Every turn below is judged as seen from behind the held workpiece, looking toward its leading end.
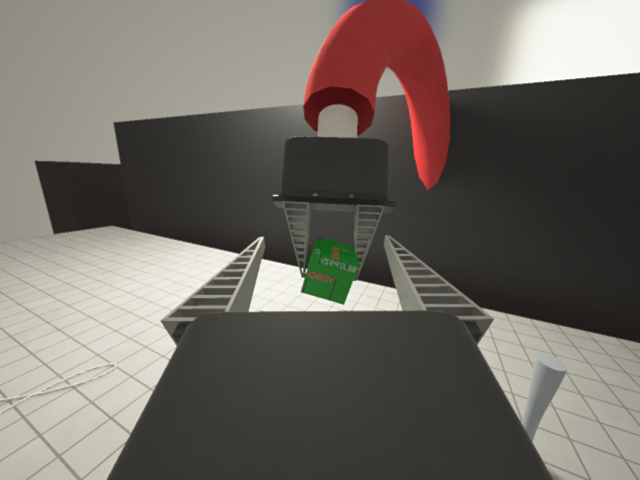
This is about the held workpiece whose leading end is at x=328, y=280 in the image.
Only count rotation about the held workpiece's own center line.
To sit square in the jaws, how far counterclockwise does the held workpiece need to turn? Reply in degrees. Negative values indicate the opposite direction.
-14
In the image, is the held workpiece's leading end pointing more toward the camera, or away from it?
toward
